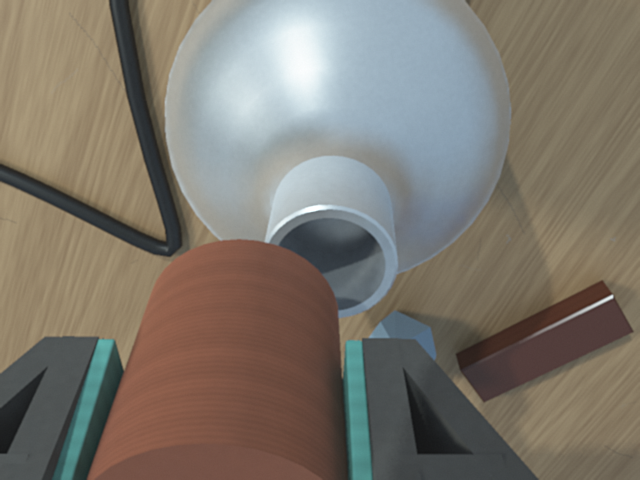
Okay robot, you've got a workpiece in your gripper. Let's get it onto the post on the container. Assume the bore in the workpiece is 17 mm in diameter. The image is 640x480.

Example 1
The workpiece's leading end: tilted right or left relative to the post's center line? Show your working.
Leading end at (244, 316)
10 mm back along its center line: (235, 386)
If it were straight, that would be at (229, 384)
The difference has a component of 6.2 px right
At about 10.91 px/mm, that's 6.2 / 10.91 = 0.6 mm
Its tail end leans asin(0.6 / 10) = 3° that way, so its leading end points left
Final answer: left
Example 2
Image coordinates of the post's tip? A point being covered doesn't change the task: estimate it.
(329, 266)
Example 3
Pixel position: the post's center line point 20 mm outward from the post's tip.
(323, 389)
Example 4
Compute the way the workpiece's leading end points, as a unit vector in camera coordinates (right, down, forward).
[-0.01, -0.54, 0.84]
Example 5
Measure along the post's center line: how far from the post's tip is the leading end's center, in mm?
9.8 mm
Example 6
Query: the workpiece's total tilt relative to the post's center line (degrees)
3
